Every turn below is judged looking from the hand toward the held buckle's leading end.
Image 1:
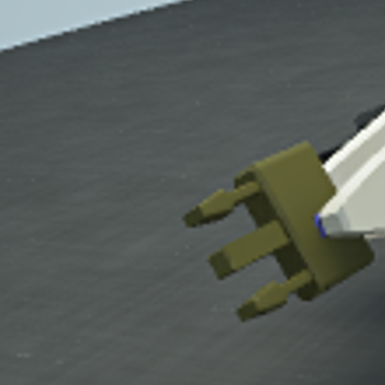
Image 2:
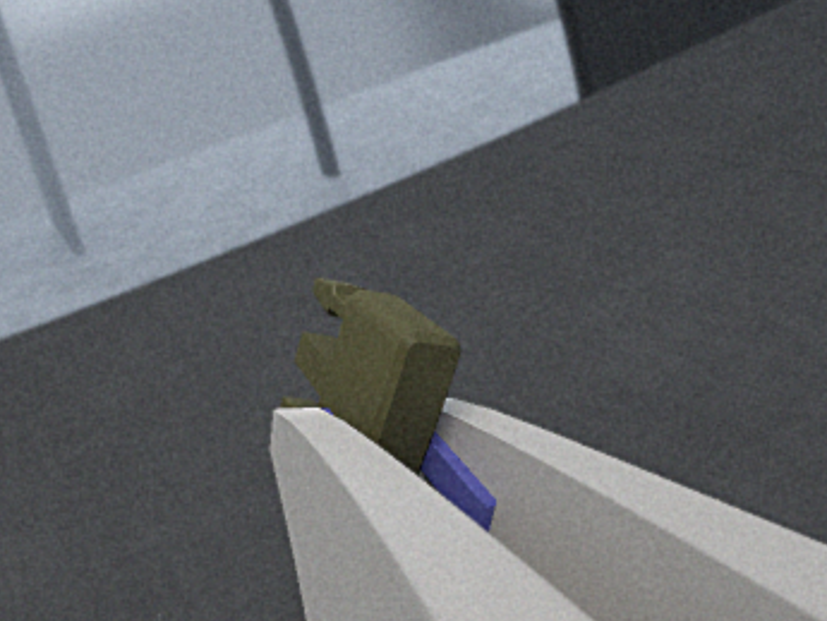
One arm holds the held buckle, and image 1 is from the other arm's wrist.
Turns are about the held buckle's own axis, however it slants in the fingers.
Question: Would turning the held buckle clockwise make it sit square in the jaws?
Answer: No
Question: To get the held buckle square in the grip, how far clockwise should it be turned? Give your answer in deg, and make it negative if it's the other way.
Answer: -11
